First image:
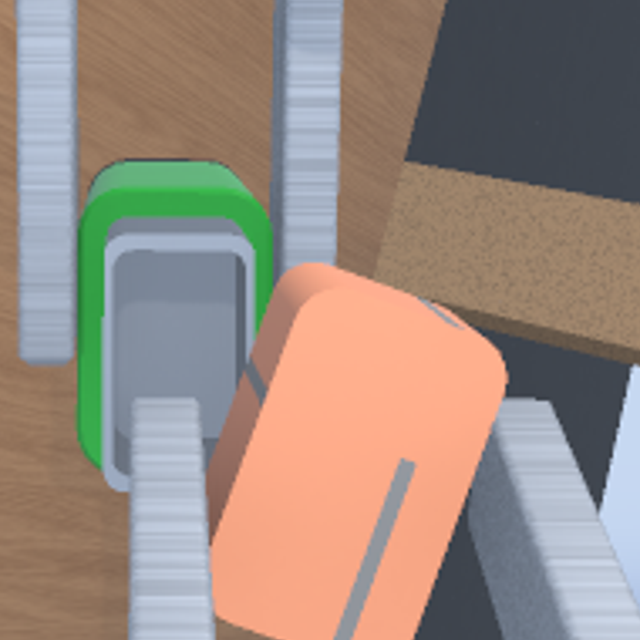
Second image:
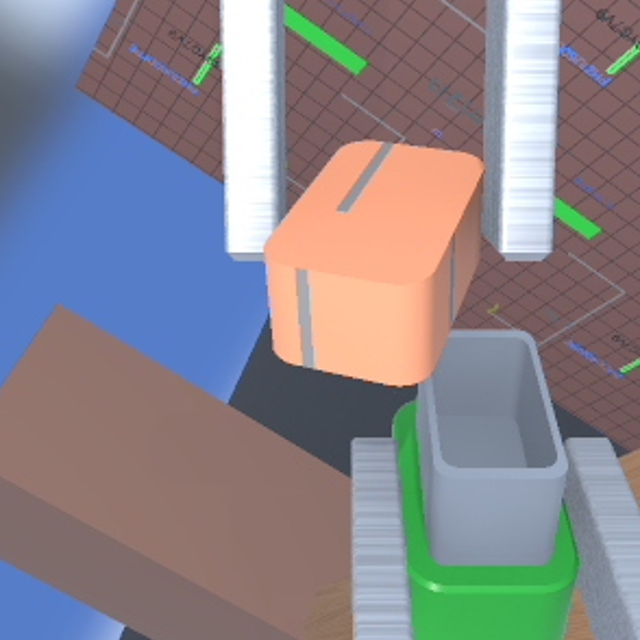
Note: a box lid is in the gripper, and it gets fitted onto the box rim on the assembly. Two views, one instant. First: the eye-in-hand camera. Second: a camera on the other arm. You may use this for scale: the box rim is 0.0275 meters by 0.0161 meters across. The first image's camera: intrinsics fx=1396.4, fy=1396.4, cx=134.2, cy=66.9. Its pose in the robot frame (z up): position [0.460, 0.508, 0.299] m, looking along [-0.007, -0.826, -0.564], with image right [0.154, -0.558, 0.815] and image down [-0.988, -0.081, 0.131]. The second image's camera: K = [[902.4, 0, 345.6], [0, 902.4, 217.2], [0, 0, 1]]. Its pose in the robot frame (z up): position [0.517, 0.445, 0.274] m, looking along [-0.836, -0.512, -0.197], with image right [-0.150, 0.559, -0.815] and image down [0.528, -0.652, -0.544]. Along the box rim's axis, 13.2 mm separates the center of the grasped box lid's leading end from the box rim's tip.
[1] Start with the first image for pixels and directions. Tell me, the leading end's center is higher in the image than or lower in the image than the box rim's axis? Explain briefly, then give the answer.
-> Leading end at [326, 433], box rim at [179, 363]
Gap along the axis ≈ 13.2 mm
Pushed straight on, it lands at [309, 399]
Its miss has a component of 36.0 px toward the bottom of the picture
Scale that way ≈ 9.37 px/mm
Offset = 36.0 / 9.37 = 3.8 mm
Final answer: Lower
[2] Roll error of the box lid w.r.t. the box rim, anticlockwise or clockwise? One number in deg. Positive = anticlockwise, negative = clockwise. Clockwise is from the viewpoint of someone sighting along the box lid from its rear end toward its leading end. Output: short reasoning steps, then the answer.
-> Across its leading end, its midline runs from [271, 582] to [381, 283]
Matched to the box rim, that would run from [325, 590] to [327, 274]
So it's rolled about 20° clockwise
Final answer: -20
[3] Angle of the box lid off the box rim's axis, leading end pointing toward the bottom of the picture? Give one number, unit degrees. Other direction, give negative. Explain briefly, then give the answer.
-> Leading end at [326, 433]
10 mm back along its center line: [345, 465]
If it were straight, that would be at [342, 463]
The difference has a component of 2.0 px toward the bottom of the picture
At about 11.1 px/mm, that's 2.0 / 11.1 = 0.2 mm
Its rear end leans asin(0.2 / 10) = 1° that way, so its leading end points toward the top of the picture
Final answer: -1
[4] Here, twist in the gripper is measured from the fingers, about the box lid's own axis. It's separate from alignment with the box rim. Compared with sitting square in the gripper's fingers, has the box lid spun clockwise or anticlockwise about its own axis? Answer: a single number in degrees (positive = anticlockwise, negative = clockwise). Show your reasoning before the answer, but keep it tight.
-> Across its leading end, its midline runs from [271, 582] to [381, 283]
Square in the fingers, that would run from [325, 590] to [327, 274]
So it's rolled about 20° clockwise
Final answer: -20
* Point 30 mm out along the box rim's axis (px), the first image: [190, 441]
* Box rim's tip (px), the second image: [488, 396]
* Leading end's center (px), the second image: [382, 298]
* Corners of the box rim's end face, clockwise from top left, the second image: [419, 329], [531, 329], [571, 478], [435, 478]
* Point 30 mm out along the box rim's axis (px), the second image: [510, 200]
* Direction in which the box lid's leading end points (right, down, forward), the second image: [0.04, 0.85, 0.52]
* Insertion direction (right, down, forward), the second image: [0.00, 0.85, 0.53]
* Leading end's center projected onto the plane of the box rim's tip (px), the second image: [380, 377]
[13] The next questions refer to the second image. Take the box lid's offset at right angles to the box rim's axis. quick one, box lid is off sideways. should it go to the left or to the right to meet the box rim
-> to the right
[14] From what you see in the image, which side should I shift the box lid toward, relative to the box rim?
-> The right
